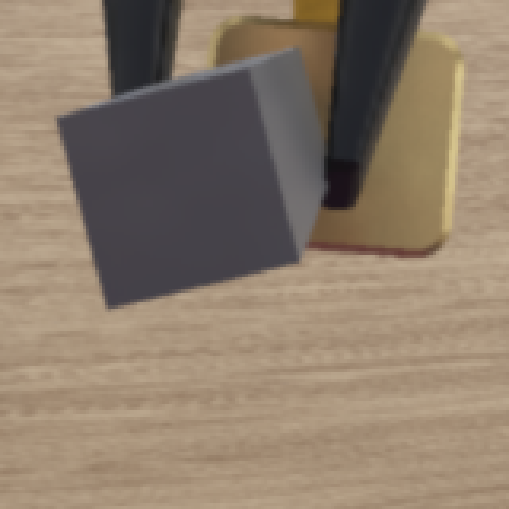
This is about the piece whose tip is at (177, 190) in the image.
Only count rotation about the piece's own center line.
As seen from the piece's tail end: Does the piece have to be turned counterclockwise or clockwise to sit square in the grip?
Counterclockwise
